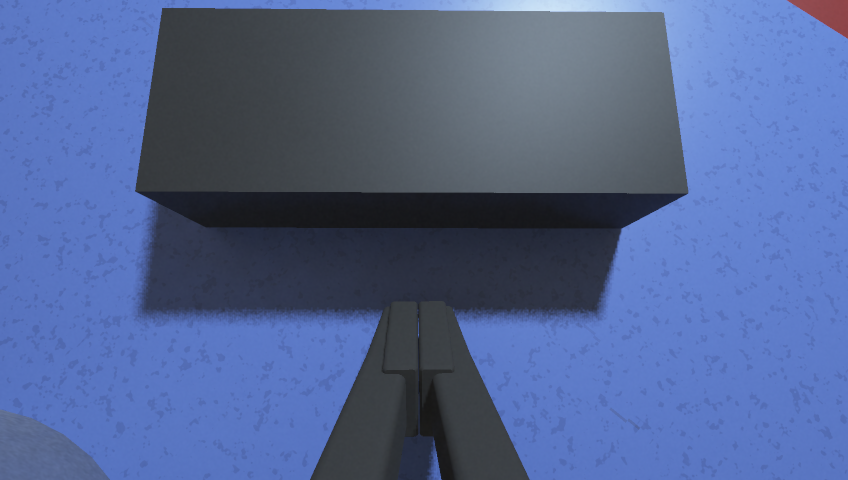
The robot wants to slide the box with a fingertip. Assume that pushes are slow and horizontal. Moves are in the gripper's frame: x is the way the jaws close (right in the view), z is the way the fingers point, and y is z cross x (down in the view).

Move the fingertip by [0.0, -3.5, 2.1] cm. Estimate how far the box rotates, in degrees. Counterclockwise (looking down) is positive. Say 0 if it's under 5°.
0

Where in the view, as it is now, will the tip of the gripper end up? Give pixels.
[416, 168]

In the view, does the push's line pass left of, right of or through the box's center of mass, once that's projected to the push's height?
Through it

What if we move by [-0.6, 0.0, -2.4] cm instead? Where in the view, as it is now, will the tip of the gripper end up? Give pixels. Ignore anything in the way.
[389, 396]
